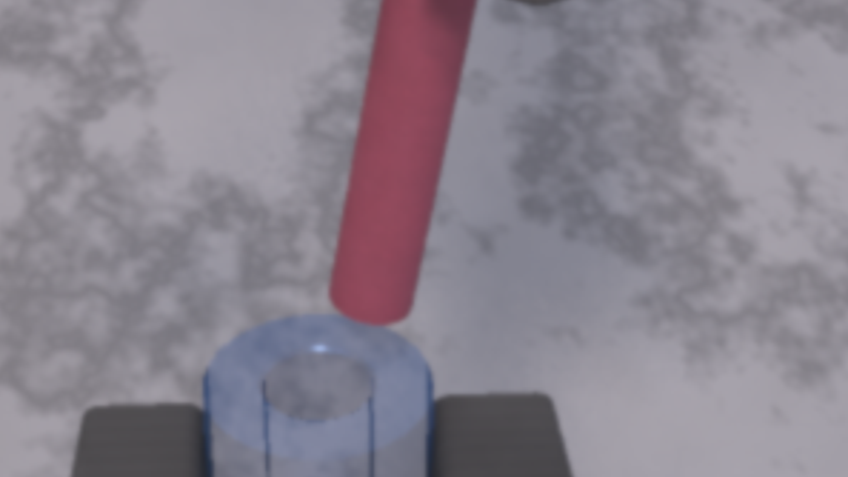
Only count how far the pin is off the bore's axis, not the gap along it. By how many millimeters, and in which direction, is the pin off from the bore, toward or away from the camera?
1.2 mm toward the camera
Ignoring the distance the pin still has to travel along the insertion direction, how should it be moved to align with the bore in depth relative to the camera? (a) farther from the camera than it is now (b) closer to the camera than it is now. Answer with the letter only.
a
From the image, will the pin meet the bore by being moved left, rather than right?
Yes
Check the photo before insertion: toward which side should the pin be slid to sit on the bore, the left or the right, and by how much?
The left, 4.7 mm
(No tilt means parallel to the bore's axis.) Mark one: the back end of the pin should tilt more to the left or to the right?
left
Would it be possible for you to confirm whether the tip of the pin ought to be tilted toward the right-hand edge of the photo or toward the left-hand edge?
It ought to be tilted toward the right-hand edge.
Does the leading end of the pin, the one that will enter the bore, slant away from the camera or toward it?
away
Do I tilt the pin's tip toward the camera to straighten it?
Yes.
